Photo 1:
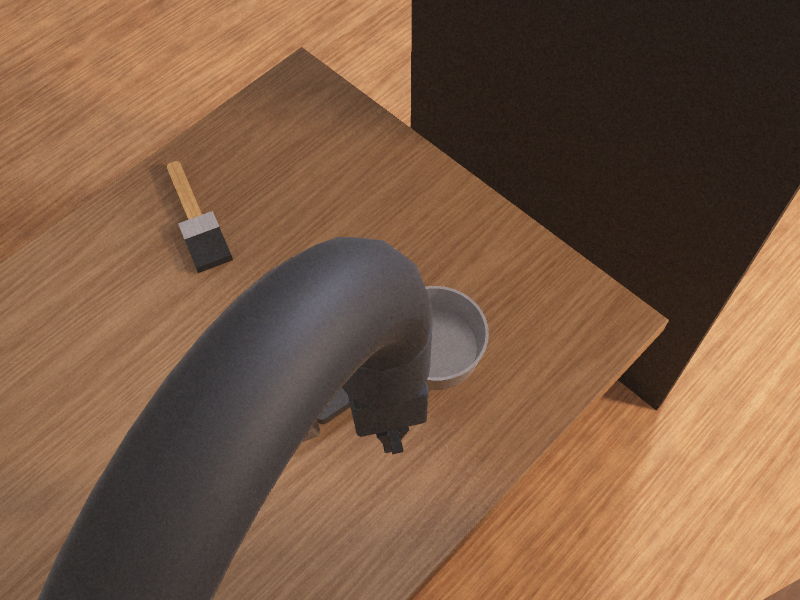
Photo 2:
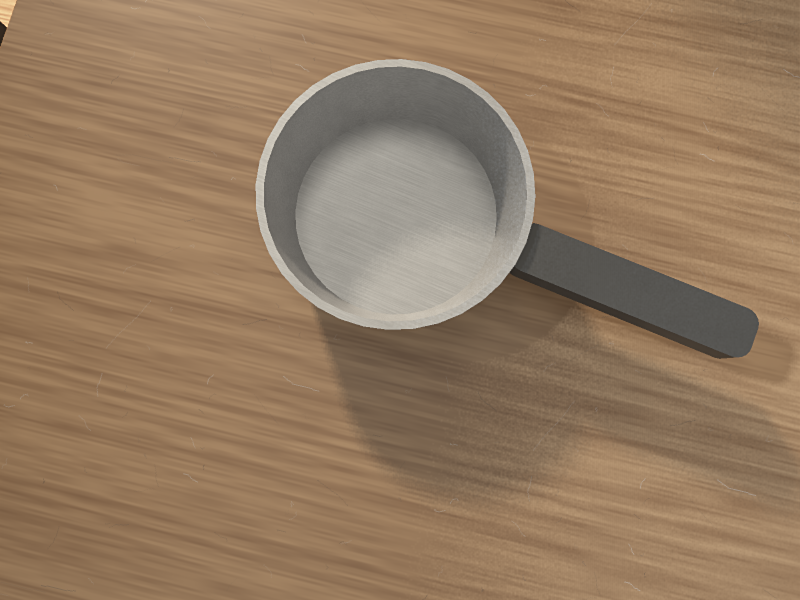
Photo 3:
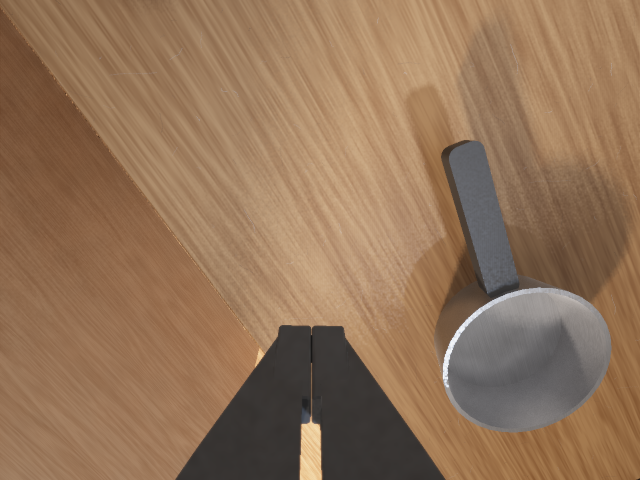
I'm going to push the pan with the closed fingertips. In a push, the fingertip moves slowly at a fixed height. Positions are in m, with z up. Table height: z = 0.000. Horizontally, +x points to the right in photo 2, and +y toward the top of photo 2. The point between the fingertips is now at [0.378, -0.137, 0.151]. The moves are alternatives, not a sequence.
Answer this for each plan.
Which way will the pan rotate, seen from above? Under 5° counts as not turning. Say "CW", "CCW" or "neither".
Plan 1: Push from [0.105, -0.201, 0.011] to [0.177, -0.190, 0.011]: neither
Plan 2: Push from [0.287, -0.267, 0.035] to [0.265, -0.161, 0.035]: CCW
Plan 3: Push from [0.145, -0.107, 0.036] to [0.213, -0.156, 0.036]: CW
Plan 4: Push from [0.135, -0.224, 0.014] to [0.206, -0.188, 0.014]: neither
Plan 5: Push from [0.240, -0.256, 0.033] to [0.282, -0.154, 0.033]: CCW
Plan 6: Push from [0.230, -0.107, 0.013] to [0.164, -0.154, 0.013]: CCW
